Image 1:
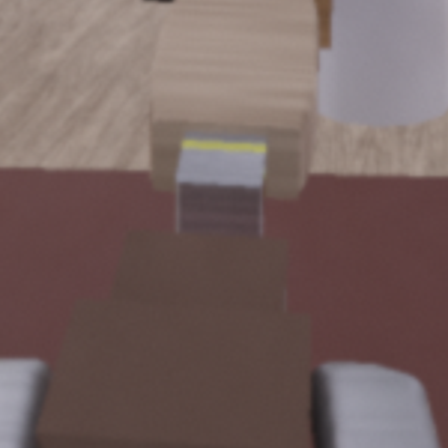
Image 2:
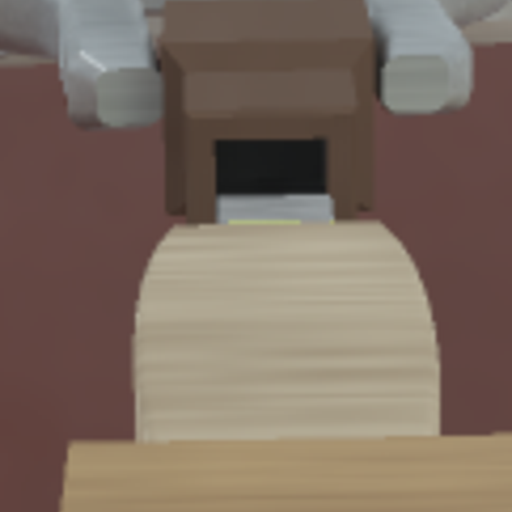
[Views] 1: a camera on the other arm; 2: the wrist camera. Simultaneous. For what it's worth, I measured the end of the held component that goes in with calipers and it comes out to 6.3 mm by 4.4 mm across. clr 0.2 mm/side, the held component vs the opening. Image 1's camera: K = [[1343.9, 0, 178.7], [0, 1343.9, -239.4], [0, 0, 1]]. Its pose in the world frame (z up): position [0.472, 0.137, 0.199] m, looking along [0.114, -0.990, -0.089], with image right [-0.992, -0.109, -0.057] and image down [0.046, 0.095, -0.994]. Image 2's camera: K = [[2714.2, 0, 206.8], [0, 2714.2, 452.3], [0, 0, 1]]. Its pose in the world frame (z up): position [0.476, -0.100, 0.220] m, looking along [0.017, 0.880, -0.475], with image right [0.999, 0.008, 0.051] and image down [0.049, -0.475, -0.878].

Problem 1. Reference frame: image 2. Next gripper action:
It's lined up and straight, so push it straight in.
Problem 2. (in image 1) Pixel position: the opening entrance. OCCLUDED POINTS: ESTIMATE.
[207, 290]
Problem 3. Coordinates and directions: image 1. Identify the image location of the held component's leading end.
[218, 210]
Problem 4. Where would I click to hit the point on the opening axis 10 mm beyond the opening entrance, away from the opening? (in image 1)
[218, 211]
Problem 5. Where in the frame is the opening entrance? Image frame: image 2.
[271, 178]
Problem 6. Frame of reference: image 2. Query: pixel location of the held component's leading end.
[274, 231]
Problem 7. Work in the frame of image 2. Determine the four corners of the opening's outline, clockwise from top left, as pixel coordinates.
[214, 140], [327, 138], [328, 215], [216, 218]
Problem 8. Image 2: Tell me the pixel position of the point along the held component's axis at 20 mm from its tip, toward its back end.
[282, 356]
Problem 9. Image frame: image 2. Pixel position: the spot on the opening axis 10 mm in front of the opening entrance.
[274, 230]
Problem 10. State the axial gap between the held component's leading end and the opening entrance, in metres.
0.010
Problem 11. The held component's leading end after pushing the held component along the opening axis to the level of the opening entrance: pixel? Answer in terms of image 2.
[271, 178]
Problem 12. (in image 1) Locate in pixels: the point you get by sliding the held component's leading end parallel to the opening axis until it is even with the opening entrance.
[207, 290]
